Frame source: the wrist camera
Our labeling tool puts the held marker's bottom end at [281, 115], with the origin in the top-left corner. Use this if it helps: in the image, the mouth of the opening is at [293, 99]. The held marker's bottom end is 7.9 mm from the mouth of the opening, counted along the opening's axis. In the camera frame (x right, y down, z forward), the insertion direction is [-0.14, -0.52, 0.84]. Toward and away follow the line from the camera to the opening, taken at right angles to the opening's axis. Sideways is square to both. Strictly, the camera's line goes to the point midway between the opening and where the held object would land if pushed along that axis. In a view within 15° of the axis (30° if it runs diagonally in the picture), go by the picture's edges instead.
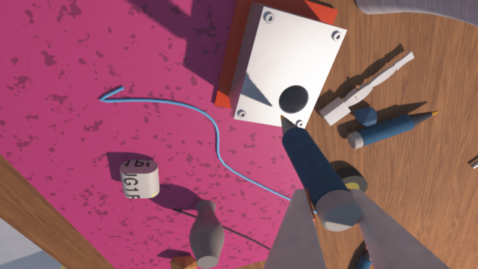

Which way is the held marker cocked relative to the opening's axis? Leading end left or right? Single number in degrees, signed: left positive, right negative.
0

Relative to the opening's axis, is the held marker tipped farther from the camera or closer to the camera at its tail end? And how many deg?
0°

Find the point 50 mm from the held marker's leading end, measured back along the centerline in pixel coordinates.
[304, 155]

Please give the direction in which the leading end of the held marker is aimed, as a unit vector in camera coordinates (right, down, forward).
[-0.14, -0.52, 0.84]

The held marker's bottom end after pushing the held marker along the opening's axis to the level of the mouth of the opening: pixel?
[278, 111]
